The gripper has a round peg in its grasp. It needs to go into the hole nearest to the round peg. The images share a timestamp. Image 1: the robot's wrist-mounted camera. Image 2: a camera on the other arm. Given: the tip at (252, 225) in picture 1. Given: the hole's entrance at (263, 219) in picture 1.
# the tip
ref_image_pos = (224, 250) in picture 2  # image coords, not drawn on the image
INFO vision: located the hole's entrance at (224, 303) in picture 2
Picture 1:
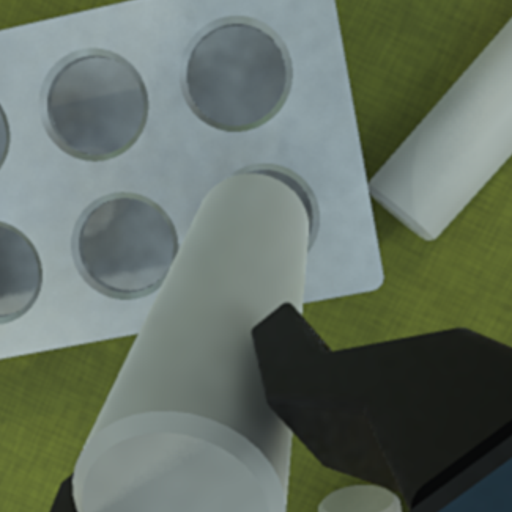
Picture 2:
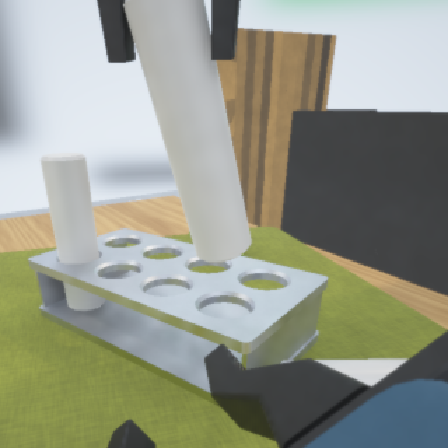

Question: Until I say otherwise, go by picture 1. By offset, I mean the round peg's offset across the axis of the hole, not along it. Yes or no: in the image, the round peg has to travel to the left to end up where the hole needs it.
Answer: No

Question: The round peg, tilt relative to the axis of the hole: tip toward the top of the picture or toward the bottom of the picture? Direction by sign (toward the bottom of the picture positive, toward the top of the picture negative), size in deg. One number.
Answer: -15.5

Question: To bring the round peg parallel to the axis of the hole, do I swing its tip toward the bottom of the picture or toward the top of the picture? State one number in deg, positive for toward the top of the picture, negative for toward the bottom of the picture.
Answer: -15.5

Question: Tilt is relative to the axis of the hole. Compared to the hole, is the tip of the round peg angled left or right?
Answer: Right.

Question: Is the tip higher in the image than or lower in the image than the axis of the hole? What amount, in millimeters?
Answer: higher, 1 mm
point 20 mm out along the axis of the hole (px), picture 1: (263, 224)
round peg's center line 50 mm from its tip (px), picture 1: (230, 307)
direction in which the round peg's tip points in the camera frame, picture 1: [0.14, -0.40, 0.90]
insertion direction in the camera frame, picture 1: [0.08, -0.14, 0.99]
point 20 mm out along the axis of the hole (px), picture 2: (225, 271)
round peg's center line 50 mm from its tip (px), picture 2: (201, 155)
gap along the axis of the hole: 31 mm
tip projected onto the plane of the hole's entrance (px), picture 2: (222, 301)
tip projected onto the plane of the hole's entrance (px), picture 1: (255, 216)

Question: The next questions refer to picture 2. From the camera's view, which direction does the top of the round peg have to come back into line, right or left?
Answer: Right
